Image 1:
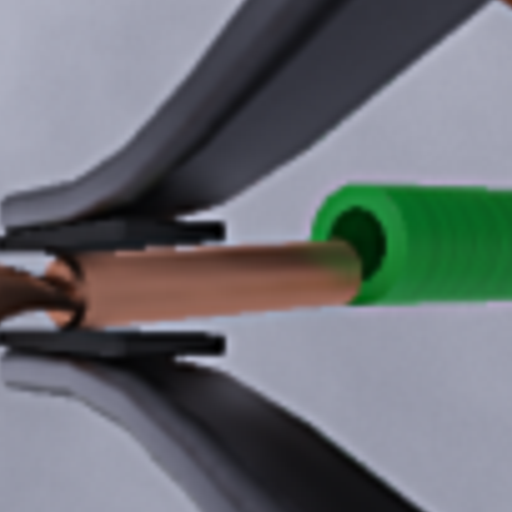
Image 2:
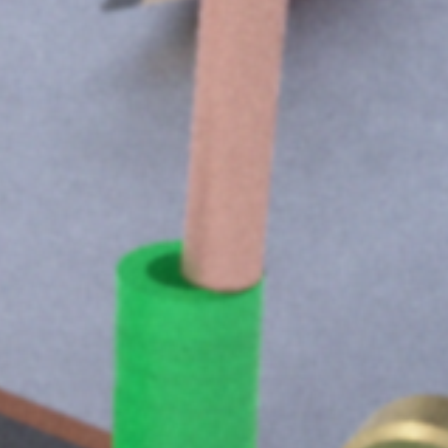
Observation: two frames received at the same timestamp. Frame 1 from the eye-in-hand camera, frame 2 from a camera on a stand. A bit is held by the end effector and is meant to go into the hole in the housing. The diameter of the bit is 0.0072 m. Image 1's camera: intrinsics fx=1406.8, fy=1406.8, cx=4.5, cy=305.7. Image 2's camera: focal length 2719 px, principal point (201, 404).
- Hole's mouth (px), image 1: (356, 244)
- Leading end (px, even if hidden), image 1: (341, 272)
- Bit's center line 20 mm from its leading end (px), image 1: (202, 282)
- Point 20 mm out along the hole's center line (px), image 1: (219, 244)
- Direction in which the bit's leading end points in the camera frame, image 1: [0.83, -0.06, 0.56]
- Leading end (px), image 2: (221, 278)
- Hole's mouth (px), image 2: (190, 270)
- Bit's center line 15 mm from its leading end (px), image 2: (234, 122)
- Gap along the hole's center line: 0.000 m
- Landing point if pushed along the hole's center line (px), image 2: (221, 281)
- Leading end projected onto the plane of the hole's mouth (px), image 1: (342, 272)

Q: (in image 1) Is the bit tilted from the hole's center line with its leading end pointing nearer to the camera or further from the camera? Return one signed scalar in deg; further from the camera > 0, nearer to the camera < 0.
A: -1

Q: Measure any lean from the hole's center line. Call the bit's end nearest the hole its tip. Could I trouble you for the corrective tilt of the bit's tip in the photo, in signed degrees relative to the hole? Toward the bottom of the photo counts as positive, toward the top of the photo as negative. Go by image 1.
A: +2°

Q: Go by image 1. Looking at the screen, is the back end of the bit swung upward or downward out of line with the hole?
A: downward

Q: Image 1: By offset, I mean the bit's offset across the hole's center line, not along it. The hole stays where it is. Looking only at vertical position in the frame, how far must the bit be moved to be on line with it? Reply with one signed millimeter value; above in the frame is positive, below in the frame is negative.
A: +3 mm

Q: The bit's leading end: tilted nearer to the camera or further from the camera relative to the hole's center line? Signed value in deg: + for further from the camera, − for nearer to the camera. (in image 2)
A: 1
